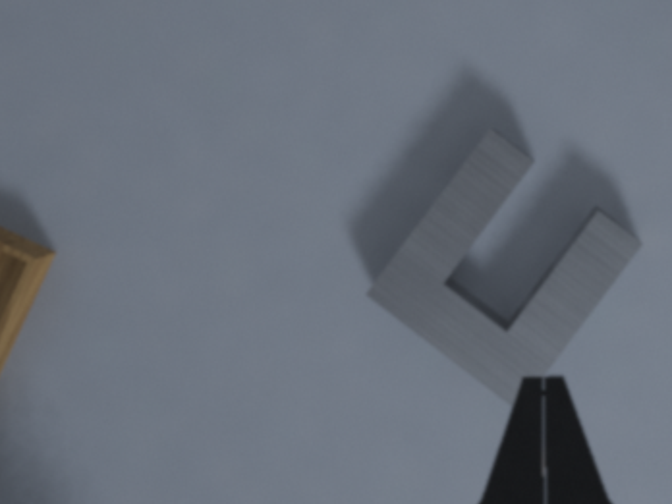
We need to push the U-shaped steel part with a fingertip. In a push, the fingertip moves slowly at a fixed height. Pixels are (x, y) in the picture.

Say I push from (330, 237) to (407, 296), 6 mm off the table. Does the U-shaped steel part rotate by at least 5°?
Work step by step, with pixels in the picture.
In the picture, it goes mostly right.
The center of mass is at (497, 274).
The push's line passes below the center of mass.
Pushing right, below the center of mass, turns it counterclockwise.
Answer: Yes.
